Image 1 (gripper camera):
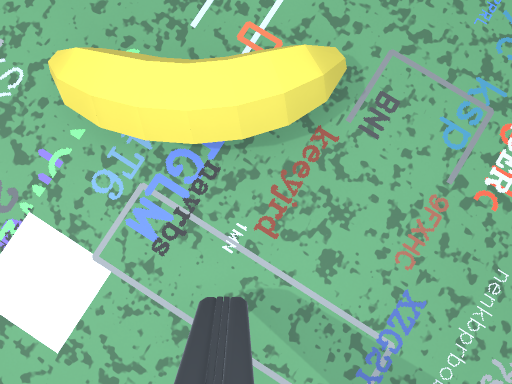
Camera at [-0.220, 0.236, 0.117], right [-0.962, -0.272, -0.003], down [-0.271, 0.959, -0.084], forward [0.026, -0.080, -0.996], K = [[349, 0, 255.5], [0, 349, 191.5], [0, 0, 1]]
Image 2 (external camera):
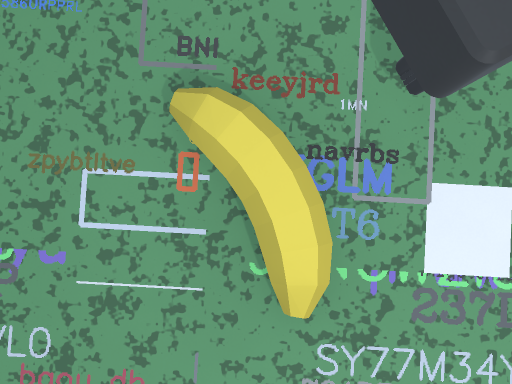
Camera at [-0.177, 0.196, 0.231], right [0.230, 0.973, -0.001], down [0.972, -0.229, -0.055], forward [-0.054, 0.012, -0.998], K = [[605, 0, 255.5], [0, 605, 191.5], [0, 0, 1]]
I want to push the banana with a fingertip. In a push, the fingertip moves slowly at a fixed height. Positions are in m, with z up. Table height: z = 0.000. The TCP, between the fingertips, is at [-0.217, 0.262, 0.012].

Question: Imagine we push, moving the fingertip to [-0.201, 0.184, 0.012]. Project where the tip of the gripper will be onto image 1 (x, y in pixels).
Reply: [245, 42]

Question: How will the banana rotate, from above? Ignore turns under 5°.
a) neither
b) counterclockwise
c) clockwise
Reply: b
